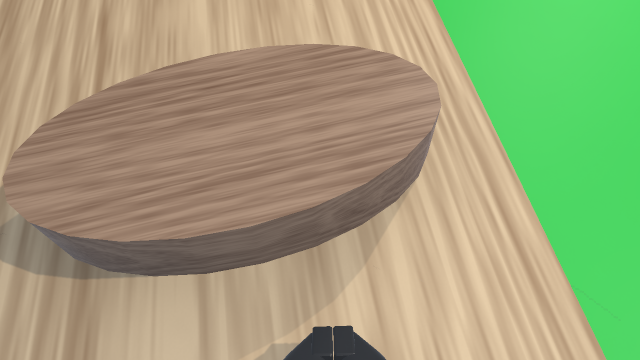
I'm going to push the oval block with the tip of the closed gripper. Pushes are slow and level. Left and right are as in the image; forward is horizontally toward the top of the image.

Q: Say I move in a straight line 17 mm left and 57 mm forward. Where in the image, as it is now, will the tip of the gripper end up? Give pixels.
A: [287, 187]

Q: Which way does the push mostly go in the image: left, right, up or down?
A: up

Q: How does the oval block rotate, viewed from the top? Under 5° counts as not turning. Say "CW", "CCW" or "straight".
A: CCW

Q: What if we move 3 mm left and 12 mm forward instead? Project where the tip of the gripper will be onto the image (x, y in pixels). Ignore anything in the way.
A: [322, 307]
